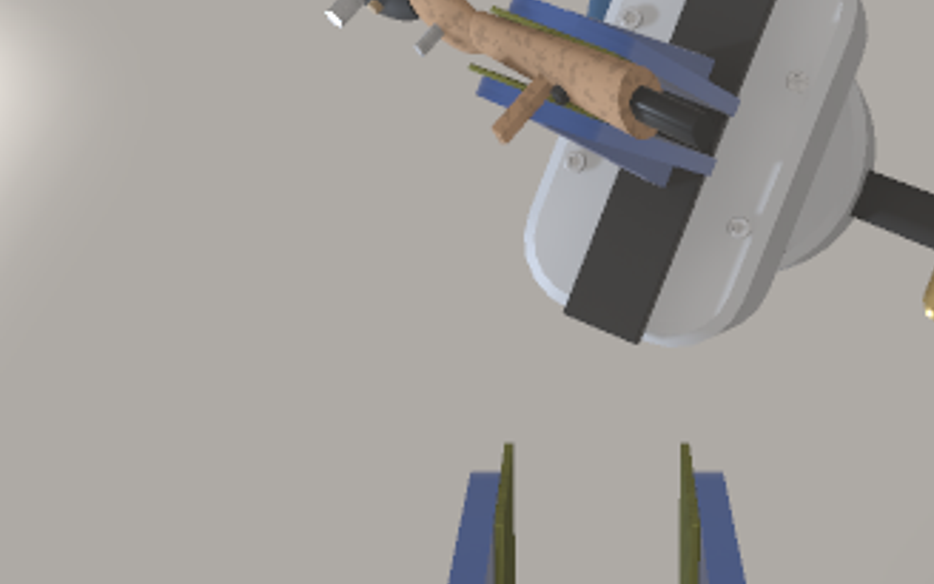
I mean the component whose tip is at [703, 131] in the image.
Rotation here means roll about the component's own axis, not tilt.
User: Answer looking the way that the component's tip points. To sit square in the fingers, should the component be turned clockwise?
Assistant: Yes

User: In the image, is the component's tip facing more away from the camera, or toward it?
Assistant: Toward

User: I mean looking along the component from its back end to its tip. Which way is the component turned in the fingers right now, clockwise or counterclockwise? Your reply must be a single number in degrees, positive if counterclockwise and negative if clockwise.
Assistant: 27.7

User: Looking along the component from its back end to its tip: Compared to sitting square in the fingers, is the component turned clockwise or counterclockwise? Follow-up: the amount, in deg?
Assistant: 27.7° counterclockwise
